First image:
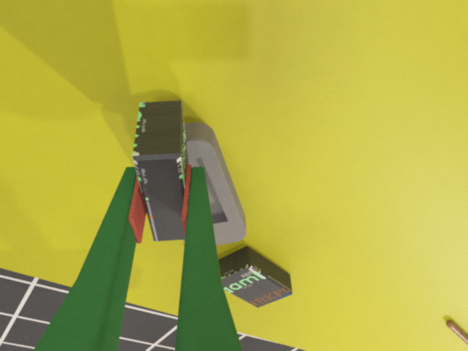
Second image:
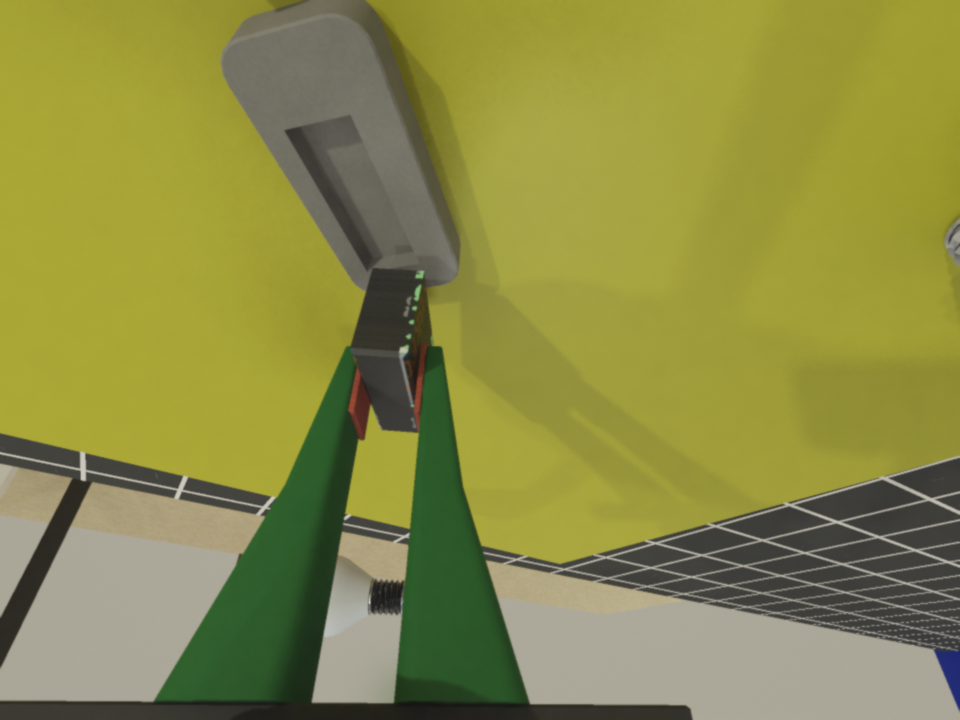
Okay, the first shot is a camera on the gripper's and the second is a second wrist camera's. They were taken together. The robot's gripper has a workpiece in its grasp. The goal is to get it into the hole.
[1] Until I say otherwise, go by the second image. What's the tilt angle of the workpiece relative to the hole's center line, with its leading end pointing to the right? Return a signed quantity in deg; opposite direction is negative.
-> 3

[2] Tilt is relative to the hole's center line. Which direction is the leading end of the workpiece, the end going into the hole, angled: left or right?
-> right

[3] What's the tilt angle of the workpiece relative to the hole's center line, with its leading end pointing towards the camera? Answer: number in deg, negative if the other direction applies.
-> 2

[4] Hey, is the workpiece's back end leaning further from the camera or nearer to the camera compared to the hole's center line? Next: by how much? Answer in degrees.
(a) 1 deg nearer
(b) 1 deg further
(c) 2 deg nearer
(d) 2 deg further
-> d

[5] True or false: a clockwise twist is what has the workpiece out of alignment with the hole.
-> True

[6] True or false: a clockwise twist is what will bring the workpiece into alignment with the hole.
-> False

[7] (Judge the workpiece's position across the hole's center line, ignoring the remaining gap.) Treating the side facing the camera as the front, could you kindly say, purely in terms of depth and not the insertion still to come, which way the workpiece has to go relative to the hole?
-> Toward the front
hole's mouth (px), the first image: [198, 195]
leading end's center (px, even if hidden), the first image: [168, 146]
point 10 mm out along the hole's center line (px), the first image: [197, 214]
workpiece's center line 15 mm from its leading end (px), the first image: [166, 178]
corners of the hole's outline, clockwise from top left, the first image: [163, 164], [201, 157], [228, 221], [196, 226]
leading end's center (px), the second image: [408, 316]
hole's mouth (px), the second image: [360, 205]
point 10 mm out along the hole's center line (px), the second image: [352, 235]
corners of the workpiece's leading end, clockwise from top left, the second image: [378, 268], [420, 270], [433, 356], [398, 353]
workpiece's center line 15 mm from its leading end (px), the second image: [398, 362]
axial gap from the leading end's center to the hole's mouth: 5.7 mm
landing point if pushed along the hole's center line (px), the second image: [410, 301]
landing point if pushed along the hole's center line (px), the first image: [169, 135]

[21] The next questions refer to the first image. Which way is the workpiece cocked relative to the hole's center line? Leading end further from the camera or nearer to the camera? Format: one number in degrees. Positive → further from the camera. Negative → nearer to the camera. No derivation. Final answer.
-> 2

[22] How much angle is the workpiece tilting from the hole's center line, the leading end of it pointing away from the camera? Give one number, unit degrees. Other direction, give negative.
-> 2

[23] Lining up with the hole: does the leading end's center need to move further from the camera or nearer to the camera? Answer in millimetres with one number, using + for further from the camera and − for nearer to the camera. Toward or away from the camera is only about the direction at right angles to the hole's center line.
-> 30.6

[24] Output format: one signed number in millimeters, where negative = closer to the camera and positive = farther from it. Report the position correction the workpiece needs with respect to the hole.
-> 30.6

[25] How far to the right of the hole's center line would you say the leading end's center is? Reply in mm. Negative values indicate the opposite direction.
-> -12.5

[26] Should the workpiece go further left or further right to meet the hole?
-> right
